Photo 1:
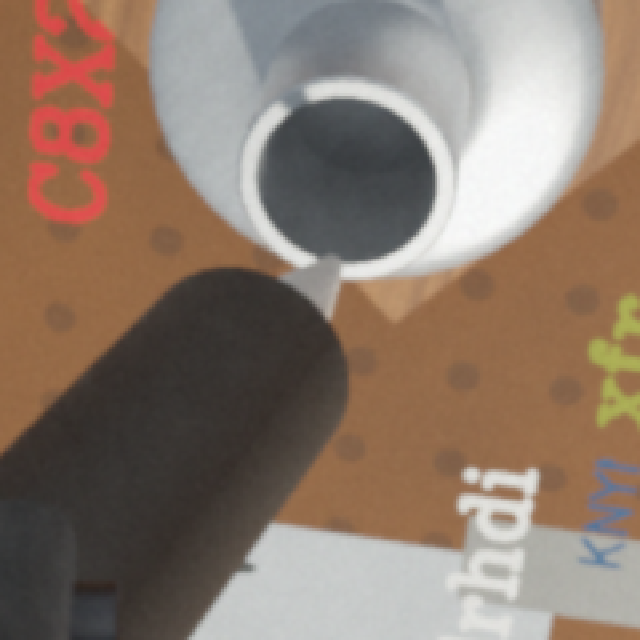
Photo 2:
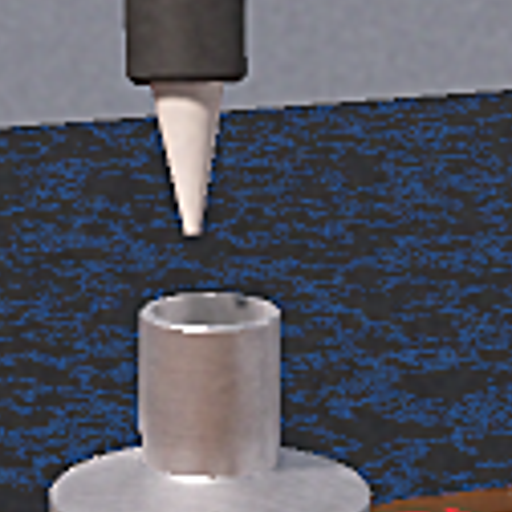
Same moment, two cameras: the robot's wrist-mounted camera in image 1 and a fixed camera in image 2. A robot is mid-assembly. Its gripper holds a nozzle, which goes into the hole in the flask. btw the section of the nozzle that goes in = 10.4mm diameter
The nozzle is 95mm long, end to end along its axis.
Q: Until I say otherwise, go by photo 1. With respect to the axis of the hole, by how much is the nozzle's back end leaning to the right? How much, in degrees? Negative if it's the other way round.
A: -12
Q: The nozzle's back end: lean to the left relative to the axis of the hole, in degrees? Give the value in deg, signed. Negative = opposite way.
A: +12
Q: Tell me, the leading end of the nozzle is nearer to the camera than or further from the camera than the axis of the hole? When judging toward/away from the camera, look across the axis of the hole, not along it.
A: Further
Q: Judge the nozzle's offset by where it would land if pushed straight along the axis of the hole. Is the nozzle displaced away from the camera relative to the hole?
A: Yes
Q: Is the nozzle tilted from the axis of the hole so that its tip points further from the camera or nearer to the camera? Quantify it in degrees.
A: Further, 1°
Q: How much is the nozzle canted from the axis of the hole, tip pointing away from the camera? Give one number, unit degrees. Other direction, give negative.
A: +1
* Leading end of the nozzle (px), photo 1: (331, 266)
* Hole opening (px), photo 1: (346, 182)
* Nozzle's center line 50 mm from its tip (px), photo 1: (92, 548)
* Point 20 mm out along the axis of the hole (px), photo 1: (321, 281)
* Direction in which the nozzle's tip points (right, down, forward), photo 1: [0.34, -0.36, 0.87]
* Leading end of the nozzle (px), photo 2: (192, 233)
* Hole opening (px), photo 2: (210, 310)
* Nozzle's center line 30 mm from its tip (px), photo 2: (185, 16)
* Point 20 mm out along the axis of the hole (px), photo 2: (210, 172)
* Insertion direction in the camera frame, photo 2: [-0.02, 0.94, 0.34]
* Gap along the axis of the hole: 11.5 mm
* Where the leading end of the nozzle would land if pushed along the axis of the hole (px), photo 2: (193, 312)
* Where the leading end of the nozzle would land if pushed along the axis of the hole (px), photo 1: (345, 210)
